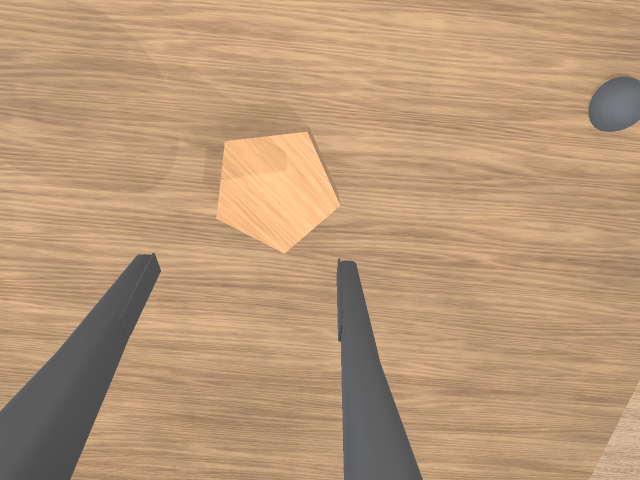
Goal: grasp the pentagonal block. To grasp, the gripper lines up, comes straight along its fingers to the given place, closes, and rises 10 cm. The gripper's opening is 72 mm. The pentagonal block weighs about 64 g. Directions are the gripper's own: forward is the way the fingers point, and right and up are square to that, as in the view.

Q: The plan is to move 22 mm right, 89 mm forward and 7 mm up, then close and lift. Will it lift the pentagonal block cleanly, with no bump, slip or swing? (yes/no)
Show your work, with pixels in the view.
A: Open fingertips: [247, 143] and [373, 147]
Their height above the table: 19 mm
Way in: a finger hits the pentagonal block at [243, 164].
Answer: no

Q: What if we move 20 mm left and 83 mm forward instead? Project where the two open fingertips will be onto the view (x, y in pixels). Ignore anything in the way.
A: [172, 158] and [298, 162]

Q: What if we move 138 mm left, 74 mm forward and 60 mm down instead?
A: [10, 240] and [120, 244]

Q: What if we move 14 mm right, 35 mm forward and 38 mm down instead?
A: [224, 266] and [357, 270]

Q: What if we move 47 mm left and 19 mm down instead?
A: [61, 289] and [227, 294]
